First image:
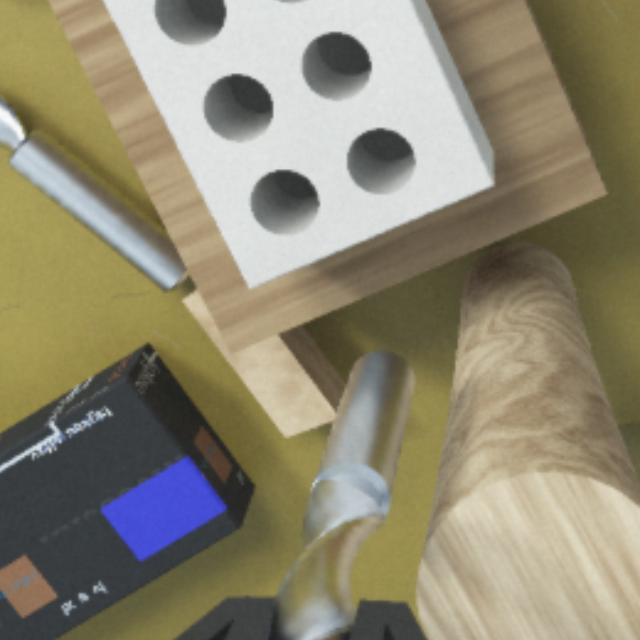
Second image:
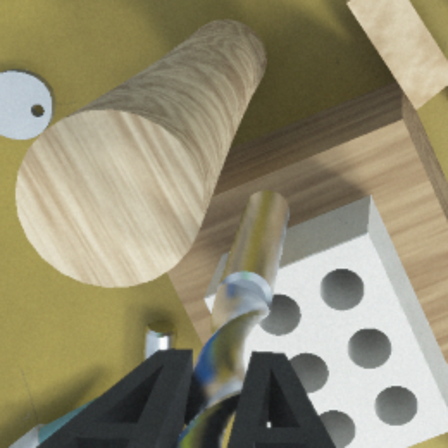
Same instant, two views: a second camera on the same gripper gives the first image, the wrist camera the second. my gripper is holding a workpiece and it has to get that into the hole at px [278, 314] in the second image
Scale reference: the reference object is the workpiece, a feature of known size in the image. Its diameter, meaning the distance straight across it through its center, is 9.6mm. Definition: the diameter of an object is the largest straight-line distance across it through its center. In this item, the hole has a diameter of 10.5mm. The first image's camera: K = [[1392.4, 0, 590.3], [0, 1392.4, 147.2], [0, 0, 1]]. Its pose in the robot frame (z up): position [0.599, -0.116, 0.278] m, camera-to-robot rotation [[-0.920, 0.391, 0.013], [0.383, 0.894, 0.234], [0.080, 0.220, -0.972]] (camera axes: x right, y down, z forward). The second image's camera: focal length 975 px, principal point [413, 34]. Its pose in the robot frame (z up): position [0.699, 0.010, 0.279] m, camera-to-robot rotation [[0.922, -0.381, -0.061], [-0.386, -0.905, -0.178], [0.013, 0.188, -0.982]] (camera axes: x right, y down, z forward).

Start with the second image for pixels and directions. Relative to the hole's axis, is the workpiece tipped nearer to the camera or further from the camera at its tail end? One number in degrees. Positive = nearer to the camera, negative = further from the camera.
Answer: 0
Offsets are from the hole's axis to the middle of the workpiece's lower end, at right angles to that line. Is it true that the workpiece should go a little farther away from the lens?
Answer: Yes
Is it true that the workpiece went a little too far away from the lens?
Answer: No
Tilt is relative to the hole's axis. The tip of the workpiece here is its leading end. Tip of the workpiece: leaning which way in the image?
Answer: Left
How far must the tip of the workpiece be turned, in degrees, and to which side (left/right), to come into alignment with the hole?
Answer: 2 degrees, right
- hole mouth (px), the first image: [381, 161]
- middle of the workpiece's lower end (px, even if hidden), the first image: [382, 378]
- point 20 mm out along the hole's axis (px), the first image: [371, 194]
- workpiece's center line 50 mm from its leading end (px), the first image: [339, 539]
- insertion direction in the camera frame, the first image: [-0.08, -0.22, 0.97]
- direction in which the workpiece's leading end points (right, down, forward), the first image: [-0.05, -0.20, 0.98]
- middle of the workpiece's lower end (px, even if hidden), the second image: [267, 210]
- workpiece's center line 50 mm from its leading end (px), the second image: [236, 326]
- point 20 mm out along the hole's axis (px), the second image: [266, 359]
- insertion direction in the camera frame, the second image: [-0.01, -0.19, 0.98]
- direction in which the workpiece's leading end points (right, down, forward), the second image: [-0.05, -0.20, 0.98]
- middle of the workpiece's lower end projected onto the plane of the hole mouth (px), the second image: [274, 190]
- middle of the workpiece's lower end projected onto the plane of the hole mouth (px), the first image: [387, 349]
